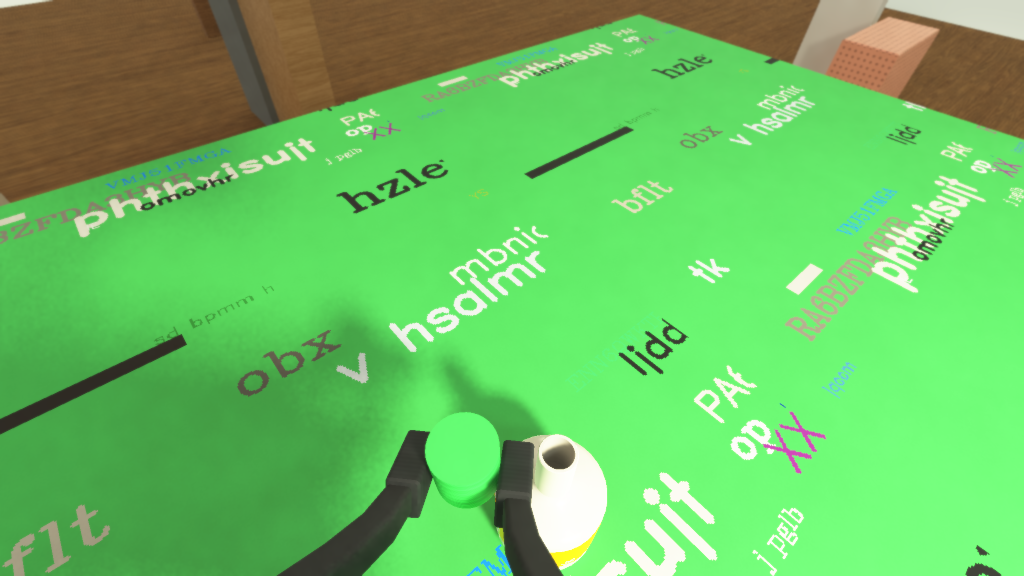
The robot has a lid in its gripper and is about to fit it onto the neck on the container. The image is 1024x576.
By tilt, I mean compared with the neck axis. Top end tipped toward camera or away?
toward
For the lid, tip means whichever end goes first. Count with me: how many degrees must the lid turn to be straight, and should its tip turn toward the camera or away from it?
4 degrees, toward the camera.
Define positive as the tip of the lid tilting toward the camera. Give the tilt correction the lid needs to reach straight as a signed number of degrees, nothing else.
4
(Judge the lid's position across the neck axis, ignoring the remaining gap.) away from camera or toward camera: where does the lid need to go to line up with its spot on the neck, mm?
away from camera, 8.3 mm
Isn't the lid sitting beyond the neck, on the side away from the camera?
No
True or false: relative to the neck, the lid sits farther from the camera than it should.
False
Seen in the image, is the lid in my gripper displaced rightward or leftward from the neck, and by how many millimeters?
Leftward, 23.2 mm
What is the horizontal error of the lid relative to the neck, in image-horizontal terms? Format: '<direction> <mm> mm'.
left 23.2 mm
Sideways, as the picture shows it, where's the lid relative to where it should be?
Too far left
